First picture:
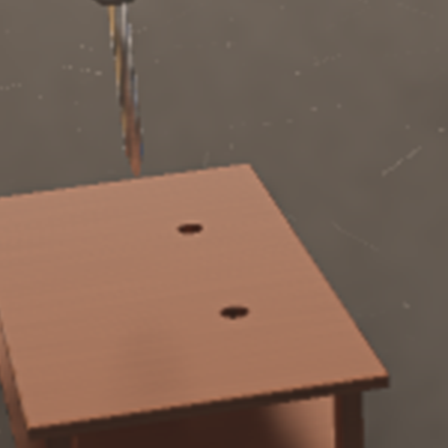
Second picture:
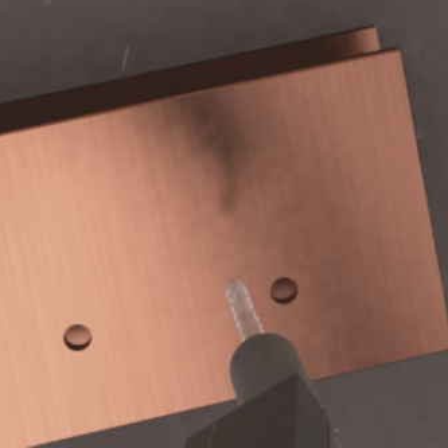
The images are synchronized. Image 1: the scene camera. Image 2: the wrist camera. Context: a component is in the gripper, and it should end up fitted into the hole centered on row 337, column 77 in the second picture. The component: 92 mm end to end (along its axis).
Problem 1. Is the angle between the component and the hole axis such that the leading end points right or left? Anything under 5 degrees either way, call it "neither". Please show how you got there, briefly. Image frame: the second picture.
Leading end at x=231, y=279
30 mm back along its center line: x=259, y=351
If it were straight, that would be at x=247, y=359
The difference has a component of 11.6 px right
At about 6.88 px/mm, that's 11.6 / 6.88 = 1.7 mm
Its tail end leans asin(1.7 / 30) = 3° that way, so its leading end points left
So: neither
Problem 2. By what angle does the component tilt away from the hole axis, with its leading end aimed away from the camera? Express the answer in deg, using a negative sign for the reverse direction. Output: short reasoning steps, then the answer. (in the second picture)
If it were straight, the component would be seen about 22° from end-on
It's seen about 21° from end-on
Its tail end leans 22 - 21 = 1° closer to the camera, so its leading end points farther from the camera
So: +1
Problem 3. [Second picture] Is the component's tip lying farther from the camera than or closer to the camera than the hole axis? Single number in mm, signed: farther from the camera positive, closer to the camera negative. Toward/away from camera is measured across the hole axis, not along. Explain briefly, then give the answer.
The second picture: leading end at x=231, y=279, hole at x=77, y=337
The first picture: leading end at x=137, y=177, hole at x=234, y=312
Let g be the gap along the axis, d the offset away from the second picture's camera, and s the offset to the right in the second picture
s ≈ 27.3 mm
In the second picture it looks -11.6 mm out along the axis: 0.42 g + 0.9 d - 0.13 s = -11.6
In the first picture it looks 26.1 mm out along the axis: 0.9 g + 0.01 d + 0.44 s = 26.1
Solving: g = 15.8 mm, d = -16.3 mm
So: -16.3
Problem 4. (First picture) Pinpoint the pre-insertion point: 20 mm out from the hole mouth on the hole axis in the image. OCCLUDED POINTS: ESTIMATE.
x=228, y=207
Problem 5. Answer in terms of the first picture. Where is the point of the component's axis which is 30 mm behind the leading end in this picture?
x=119, y=20
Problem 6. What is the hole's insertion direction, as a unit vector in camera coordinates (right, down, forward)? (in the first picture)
[0.09, 0.90, 0.43]
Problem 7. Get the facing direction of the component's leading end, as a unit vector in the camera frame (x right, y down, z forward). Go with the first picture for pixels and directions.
[0.12, 0.92, 0.37]
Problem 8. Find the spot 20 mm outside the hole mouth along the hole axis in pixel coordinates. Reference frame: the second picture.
x=70, y=390
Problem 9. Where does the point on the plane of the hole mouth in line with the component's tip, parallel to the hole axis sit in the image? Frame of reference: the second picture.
x=224, y=246
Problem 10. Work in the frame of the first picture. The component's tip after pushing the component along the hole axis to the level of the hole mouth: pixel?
x=143, y=254
